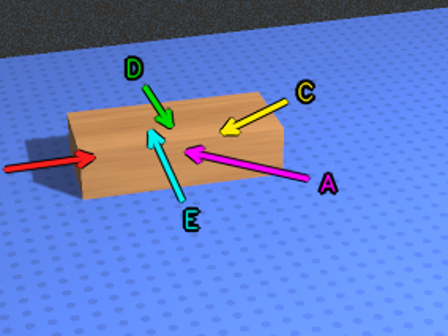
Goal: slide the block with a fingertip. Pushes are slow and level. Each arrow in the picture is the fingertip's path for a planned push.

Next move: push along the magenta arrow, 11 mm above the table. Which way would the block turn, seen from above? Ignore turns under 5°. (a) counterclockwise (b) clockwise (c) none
a
